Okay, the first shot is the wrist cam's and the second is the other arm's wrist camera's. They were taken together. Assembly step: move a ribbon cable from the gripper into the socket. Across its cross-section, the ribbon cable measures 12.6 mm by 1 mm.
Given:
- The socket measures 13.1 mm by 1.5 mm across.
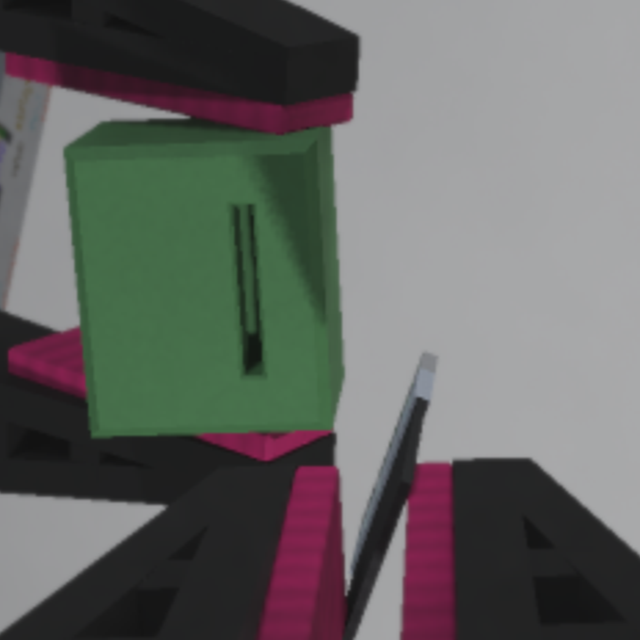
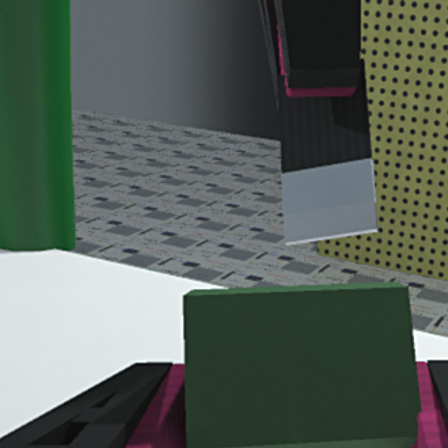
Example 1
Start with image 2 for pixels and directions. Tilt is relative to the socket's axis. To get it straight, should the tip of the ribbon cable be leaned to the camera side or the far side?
Lean it 2° to the camera side.
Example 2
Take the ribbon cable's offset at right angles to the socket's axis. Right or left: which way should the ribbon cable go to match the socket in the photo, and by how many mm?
Left, 5.9 mm
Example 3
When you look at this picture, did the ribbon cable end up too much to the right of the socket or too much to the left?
right
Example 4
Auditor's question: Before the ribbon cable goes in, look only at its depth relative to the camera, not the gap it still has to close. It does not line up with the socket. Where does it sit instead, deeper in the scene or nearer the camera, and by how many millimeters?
Deeper in the scene, 12.3 mm
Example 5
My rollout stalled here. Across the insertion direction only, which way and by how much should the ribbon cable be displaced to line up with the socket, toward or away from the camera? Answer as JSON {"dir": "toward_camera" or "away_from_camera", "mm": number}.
{"dir": "toward_camera", "mm": 12.3}
